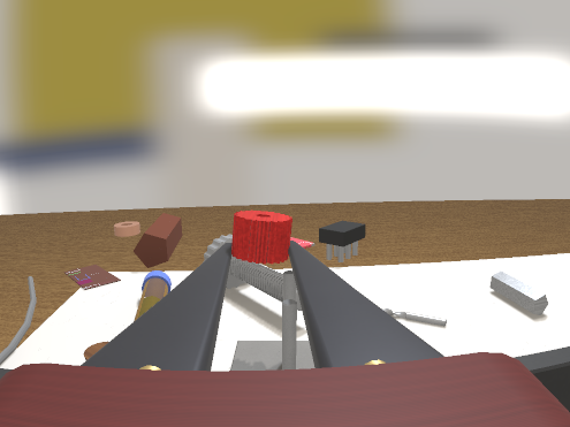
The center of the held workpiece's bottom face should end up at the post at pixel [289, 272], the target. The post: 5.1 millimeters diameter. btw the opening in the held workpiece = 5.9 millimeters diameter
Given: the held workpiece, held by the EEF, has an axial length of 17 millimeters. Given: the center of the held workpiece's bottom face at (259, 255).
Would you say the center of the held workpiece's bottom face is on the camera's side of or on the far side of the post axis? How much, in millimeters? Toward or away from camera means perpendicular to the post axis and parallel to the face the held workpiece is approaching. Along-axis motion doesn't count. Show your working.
Bottom at (259, 255), post at (289, 272)
Gap along the axis ≈ 5.8 mm
Pushed straight on, it lands at (260, 268)
Its miss has a component of 4.2 px away from the camera
Scale that way ≈ 0.81 px/mm
Offset = 4.2 / 0.81 = 5.2 mm
So: far side, 5.2 mm
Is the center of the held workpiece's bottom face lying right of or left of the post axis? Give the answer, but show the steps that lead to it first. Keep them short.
Bottom at (259, 255), post at (289, 272)
Gap along the axis ≈ 5.8 mm
Pushed straight on, it lands at (260, 268)
Its miss has a component of 29.4 px left
Scale that way ≈ 2.44 px/mm
Offset = 29.4 / 2.44 = 12.0 mm
So: left
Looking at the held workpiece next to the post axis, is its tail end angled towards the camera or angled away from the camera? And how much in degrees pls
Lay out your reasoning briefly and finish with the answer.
If it were straight, the held workpiece would be seen about 73° from end-on
It's seen about 74° from end-on
Its tail end leans 74 - 73 = 1° away from the camera, so its bottom points towards the camera
So: away, 1°
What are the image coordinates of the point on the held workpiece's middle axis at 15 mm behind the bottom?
(262, 219)
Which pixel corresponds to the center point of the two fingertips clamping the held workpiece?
(259, 245)
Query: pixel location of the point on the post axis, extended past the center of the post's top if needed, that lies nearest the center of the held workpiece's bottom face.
(289, 258)
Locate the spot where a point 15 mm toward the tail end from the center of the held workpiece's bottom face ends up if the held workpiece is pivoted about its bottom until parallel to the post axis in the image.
(258, 219)
